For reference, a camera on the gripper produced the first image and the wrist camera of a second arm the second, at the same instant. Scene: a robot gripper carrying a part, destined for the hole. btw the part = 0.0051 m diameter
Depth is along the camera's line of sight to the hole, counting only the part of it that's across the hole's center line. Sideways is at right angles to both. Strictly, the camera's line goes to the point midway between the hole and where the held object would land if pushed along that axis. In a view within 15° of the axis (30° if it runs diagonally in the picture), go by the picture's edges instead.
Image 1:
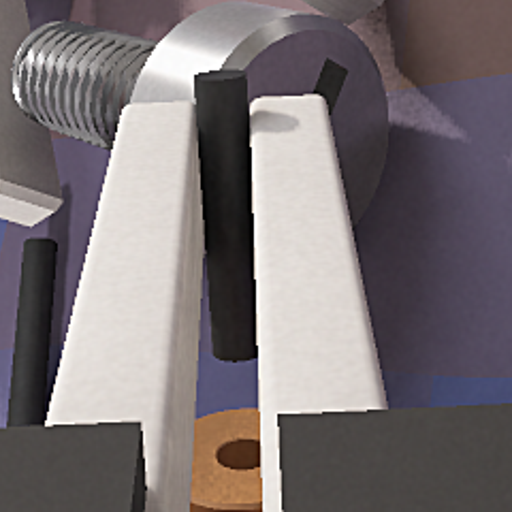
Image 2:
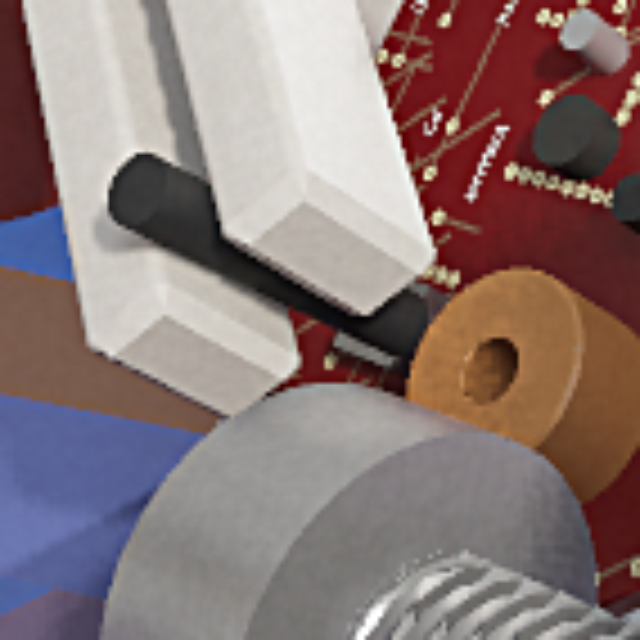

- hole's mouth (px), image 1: [244, 453]
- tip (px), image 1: [238, 351]
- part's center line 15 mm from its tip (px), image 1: [228, 202]
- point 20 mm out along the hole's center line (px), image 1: [232, 265]
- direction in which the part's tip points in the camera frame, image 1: [0.06, 0.99, 0.13]
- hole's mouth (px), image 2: [489, 369]
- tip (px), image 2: [401, 323]
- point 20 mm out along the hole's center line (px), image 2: [314, 267]
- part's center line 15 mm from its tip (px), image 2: [265, 255]
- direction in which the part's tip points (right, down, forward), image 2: [0.53, 0.24, 0.81]
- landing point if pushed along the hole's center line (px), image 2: [491, 375]
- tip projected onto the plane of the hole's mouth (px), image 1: [244, 449]

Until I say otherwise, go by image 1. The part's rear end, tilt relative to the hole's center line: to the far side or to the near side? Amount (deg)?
far side, 6 degrees

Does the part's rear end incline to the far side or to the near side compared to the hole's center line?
far side

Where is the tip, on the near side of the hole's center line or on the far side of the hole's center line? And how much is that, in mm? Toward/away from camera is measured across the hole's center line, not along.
far side, 0.6 mm

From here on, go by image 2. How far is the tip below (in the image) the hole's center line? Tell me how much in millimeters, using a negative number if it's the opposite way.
0.3
